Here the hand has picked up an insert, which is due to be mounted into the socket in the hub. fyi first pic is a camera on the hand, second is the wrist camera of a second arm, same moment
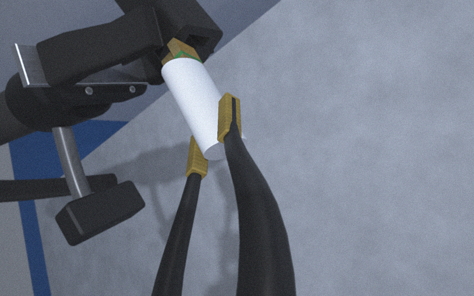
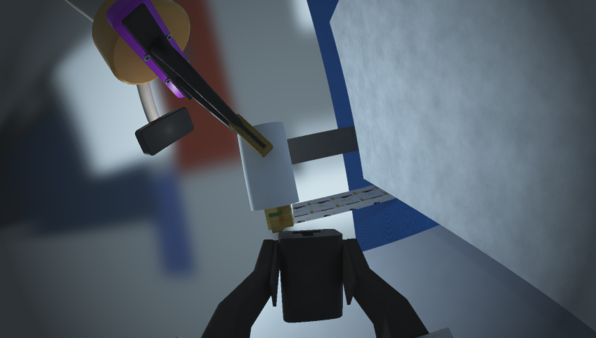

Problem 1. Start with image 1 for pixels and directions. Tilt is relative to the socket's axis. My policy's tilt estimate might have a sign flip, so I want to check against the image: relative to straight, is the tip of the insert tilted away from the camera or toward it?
The tip is tilted away from the camera.
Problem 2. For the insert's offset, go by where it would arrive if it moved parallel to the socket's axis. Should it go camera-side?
No.
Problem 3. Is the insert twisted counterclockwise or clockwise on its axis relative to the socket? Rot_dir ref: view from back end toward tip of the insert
clockwise
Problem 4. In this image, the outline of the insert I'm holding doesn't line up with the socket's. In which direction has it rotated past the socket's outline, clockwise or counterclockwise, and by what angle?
Clockwise, 12°.
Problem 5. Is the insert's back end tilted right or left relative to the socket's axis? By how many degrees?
left, 7°
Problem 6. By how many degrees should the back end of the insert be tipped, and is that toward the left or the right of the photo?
7°, toward the right.
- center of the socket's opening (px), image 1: (192, 48)
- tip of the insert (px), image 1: (173, 52)
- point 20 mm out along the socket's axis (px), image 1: (214, 75)
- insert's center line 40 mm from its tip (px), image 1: (209, 117)
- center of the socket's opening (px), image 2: (307, 233)
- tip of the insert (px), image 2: (280, 229)
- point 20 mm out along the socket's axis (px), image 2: (306, 198)
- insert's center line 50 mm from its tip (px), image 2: (262, 141)
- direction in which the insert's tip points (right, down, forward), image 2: [0.20, 0.98, -0.06]
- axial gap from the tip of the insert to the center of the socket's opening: 3.2 mm
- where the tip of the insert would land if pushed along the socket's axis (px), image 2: (280, 235)
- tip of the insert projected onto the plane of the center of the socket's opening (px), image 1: (170, 48)
